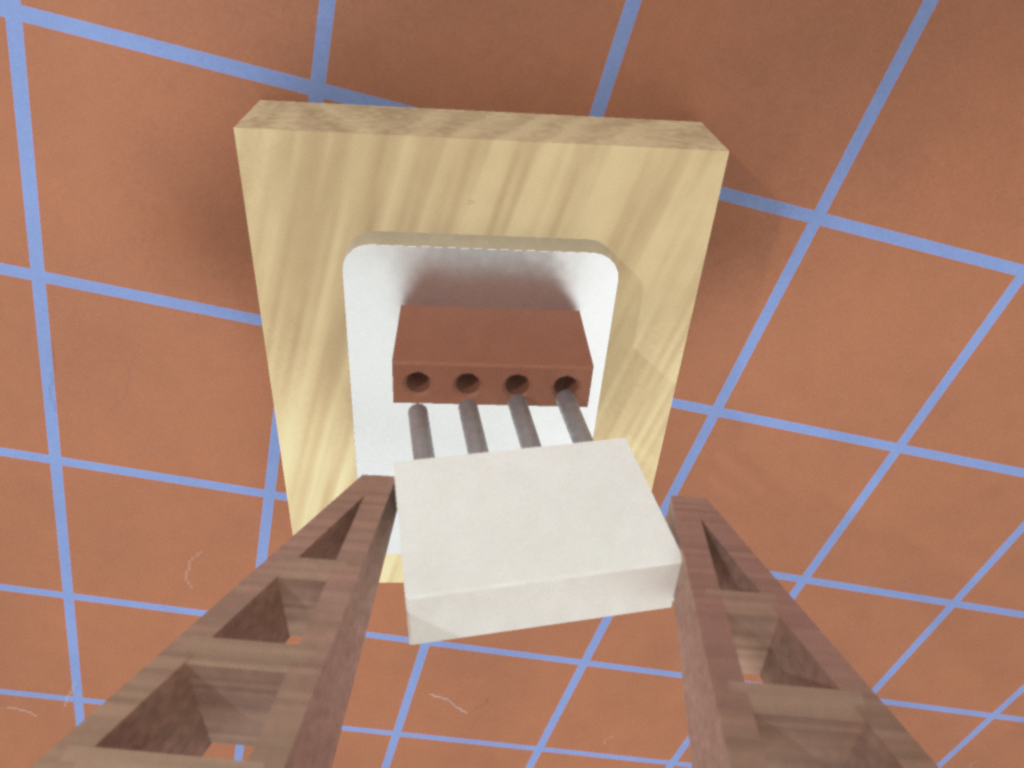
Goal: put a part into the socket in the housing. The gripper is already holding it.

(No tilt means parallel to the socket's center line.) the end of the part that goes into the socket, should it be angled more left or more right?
right
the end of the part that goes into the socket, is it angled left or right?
left
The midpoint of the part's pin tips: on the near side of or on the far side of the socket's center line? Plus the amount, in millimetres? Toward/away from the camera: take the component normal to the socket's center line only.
2.1 mm to the far side
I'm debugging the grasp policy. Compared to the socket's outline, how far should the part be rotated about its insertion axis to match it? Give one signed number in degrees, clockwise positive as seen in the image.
2°
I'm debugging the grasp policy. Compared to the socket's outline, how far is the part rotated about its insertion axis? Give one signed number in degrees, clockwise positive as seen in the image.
-2°
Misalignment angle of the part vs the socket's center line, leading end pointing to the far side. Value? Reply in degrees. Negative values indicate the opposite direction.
-2
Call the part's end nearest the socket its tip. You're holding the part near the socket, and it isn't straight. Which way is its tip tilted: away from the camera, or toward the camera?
toward
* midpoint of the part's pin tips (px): (492, 404)
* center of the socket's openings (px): (492, 386)
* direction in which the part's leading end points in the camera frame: [-0.18, -0.58, 0.79]
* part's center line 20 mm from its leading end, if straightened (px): (496, 489)
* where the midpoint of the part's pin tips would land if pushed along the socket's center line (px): (492, 396)
